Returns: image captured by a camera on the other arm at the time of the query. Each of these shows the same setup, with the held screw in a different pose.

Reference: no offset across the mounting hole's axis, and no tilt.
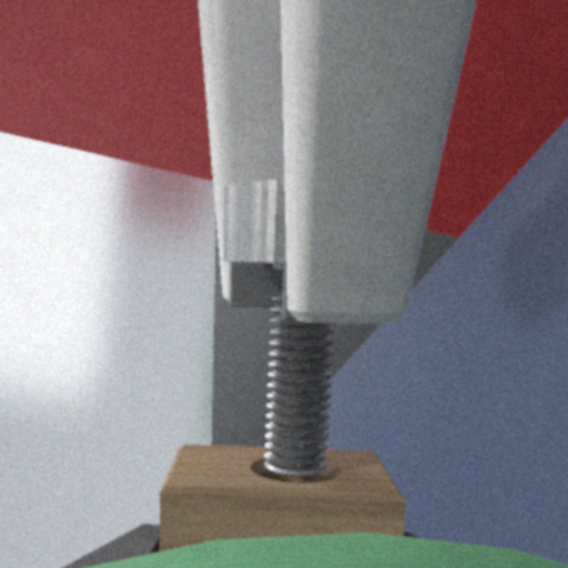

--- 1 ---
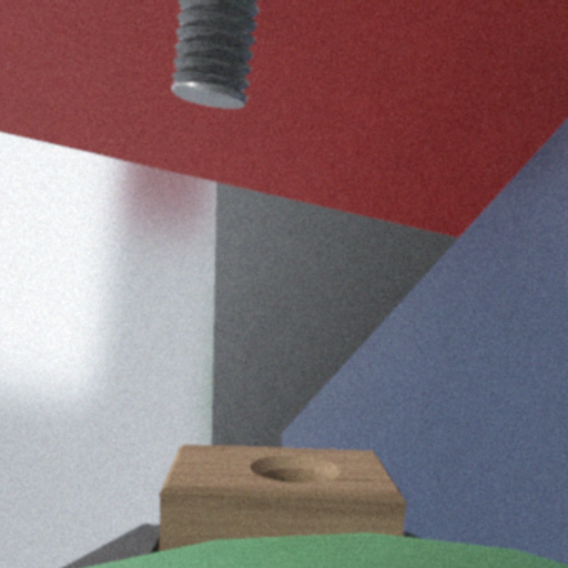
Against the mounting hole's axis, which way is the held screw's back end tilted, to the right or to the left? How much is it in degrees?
6.5° right
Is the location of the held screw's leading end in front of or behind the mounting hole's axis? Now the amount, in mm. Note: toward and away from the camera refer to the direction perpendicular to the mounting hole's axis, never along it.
4.9 mm in front

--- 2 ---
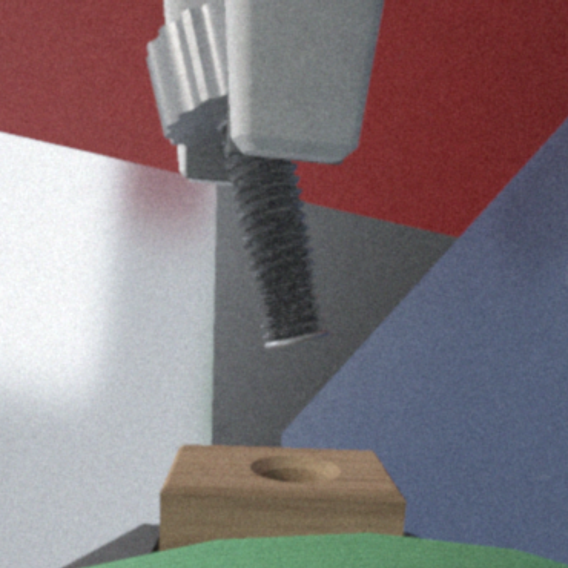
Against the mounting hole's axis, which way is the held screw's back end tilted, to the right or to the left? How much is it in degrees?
15.0° left
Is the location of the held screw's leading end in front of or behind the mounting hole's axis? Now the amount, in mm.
2.3 mm in front

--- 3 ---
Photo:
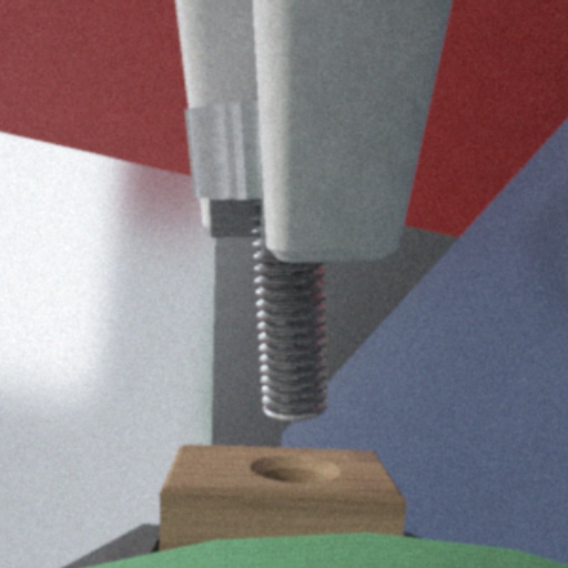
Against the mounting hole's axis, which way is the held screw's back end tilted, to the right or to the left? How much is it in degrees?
4.9° left
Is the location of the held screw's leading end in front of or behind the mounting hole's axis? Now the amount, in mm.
1.8 mm in front

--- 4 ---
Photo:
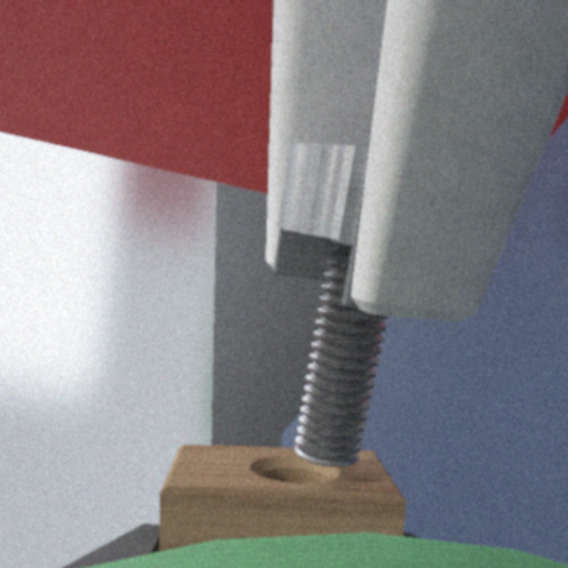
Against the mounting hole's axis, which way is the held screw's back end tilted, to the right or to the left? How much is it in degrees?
6.3° right
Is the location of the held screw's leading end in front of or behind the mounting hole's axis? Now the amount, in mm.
4.9 mm in front
